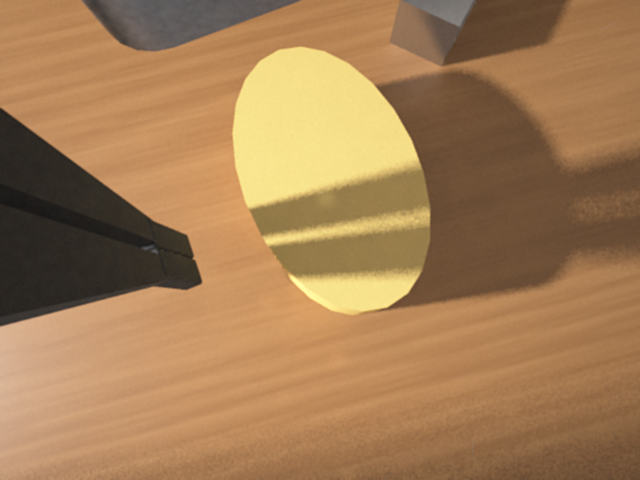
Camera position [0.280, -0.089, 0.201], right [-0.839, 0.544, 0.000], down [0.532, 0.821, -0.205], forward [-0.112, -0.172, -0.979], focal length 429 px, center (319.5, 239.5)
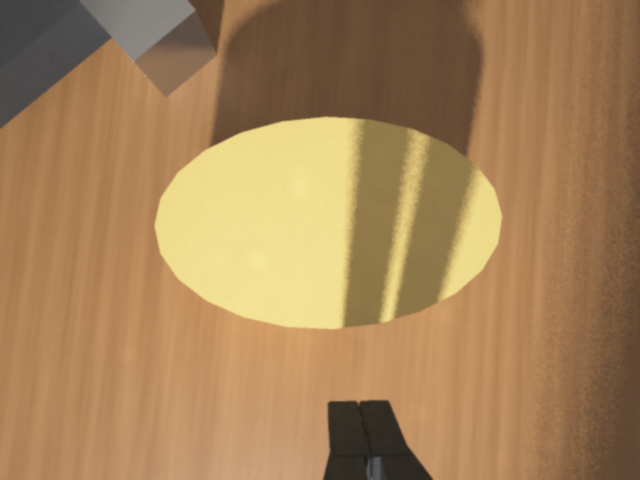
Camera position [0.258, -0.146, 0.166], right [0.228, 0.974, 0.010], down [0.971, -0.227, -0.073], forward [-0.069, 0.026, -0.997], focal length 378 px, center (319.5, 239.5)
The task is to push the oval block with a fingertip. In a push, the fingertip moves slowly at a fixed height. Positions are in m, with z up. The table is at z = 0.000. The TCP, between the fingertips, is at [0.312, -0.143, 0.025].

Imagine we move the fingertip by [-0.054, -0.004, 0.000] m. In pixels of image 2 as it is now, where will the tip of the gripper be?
[313, 267]

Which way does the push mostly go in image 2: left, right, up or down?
up

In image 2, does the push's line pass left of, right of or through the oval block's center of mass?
Left of it

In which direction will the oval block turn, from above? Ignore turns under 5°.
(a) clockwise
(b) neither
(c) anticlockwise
a
